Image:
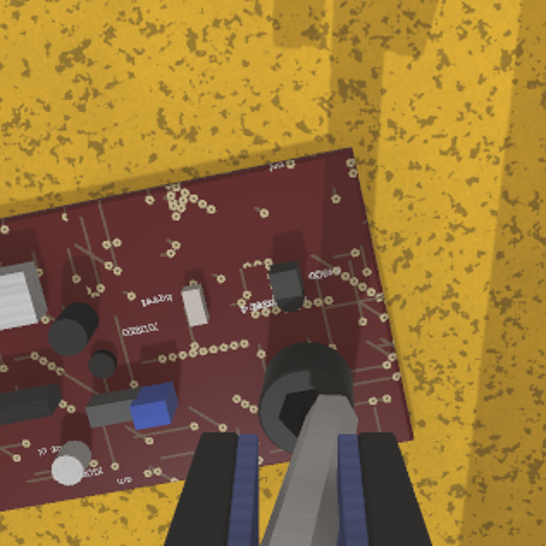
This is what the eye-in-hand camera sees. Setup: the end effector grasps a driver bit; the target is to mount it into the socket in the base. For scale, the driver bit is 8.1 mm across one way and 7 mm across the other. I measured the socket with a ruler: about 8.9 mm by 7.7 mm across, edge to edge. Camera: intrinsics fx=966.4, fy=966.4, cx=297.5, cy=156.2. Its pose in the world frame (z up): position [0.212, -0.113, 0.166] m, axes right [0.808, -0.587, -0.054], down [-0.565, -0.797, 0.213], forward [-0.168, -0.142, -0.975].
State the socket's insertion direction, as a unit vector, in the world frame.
[0.00, 0.00, -1.00]
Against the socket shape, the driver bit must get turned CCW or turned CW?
CCW
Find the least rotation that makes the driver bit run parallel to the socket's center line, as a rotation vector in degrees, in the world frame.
[10, -3, 0]
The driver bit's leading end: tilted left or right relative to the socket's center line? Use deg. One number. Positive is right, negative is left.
4
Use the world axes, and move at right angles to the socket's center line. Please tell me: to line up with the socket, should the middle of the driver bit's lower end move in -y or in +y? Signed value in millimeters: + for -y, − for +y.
-1.5
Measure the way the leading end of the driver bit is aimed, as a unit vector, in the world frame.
[-0.05, -0.18, -0.98]
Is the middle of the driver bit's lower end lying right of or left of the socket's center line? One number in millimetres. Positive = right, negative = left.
4.2
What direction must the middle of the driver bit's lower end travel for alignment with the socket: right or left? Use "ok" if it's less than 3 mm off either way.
left
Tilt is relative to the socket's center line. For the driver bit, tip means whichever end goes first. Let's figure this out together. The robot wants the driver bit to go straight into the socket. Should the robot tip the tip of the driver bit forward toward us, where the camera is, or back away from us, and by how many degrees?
Forward toward us, 10 degrees.
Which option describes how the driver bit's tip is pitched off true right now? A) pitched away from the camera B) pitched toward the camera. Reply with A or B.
A
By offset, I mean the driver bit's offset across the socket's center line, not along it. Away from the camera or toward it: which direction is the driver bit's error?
Toward the camera.
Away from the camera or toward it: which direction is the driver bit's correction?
Away from the camera.
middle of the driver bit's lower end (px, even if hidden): [332, 416]
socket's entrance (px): [305, 413]
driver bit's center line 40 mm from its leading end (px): [303, 524]
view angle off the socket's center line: 27 degrees
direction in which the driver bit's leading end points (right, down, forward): [0.12, -0.03, 0.99]
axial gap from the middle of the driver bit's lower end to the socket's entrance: 3.3 mm
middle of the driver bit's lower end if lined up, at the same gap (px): [304, 423]
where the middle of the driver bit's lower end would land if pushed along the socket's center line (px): [332, 406]
